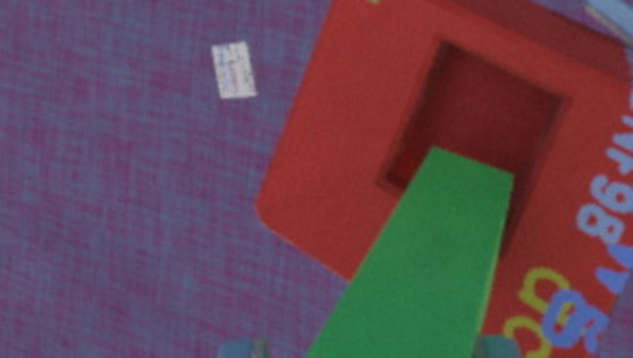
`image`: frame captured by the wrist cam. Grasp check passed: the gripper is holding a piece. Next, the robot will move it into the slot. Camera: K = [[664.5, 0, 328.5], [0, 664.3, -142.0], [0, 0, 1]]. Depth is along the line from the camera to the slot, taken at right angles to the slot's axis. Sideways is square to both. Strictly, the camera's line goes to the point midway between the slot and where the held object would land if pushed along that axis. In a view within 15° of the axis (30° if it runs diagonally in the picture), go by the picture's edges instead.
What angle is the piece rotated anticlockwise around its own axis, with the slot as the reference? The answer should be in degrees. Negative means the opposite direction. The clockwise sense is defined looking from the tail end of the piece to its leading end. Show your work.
Across its leading end, its midline runs from [427, 203] to [496, 230]
Matched to the slot, that would run from [429, 197] to [494, 236]
So it's rolled about 10° anticlockwise
Answer: 10
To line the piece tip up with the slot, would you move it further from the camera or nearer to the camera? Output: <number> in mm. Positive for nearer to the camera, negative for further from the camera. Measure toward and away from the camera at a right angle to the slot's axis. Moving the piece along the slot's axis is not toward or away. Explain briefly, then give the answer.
Leading end at [461, 216], slot at [468, 143]
Gap along the axis ≈ 2.5 mm
Pushed straight in, it lands at [464, 209]
Its miss has a component of 60.2 px further from the camera
Scale that way ≈ 5.95 px/mm
Offset = 60.2 / 5.95 = 10.1 mm
Answer: 10.1
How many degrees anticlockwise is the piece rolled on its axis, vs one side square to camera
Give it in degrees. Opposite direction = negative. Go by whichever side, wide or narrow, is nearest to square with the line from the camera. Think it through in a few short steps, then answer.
Across its leading end, its midline runs from [427, 203] to [496, 230]
Square to the camera, that would run from [429, 198] to [494, 235]
So it's rolled about 9° anticlockwise
Answer: 9
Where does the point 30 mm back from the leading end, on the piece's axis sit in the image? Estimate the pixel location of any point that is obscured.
[416, 333]
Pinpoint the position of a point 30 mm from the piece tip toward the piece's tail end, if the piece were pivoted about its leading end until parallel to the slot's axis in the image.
[415, 342]
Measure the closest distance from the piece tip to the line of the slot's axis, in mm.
10.5 mm
